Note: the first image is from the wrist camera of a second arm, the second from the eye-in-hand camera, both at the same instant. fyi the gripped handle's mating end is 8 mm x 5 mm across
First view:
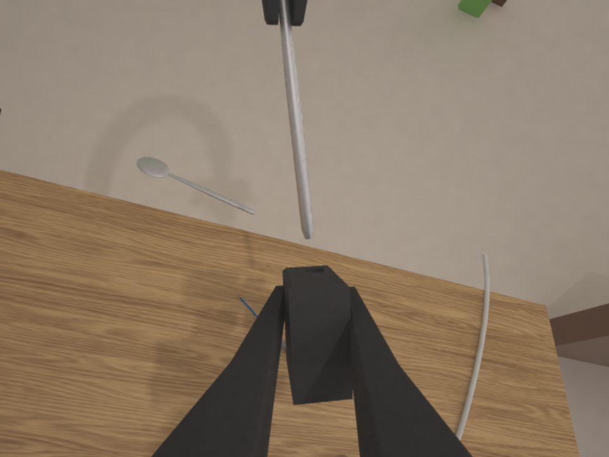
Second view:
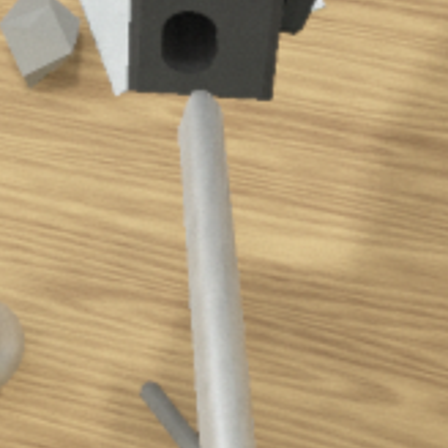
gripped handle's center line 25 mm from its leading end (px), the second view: [208, 219]
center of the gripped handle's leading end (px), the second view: [198, 104]
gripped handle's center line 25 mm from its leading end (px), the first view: [302, 176]
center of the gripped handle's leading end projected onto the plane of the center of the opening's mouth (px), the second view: [202, 44]
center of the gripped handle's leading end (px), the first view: [308, 238]
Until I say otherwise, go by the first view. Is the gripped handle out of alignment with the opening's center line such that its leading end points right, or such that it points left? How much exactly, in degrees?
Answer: 4 degrees right
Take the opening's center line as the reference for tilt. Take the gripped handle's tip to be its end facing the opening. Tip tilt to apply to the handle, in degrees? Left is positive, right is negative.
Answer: +4°
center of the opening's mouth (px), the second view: [189, 43]
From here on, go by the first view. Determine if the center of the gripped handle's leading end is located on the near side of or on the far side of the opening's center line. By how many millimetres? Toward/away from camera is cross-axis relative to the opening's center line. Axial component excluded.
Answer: 0 mm
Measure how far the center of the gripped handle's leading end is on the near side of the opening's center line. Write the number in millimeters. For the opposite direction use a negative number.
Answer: 0
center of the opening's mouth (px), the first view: [314, 270]
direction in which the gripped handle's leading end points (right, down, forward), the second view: [-0.05, -0.66, 0.75]
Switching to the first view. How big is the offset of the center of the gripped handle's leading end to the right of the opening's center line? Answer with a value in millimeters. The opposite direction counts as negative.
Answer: -2
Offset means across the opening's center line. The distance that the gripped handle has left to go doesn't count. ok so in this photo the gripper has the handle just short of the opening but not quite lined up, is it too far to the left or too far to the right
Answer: too far to the left
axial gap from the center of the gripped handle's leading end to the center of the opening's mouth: 13 mm
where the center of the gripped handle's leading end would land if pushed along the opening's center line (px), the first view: [310, 270]
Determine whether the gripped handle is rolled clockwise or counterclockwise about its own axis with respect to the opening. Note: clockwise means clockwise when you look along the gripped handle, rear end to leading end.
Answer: clockwise
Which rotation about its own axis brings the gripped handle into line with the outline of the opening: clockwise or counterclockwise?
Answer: counterclockwise
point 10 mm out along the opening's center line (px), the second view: [186, 87]
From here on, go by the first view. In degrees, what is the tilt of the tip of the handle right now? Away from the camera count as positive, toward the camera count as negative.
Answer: +5°
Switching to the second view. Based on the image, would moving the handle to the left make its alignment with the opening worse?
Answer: No
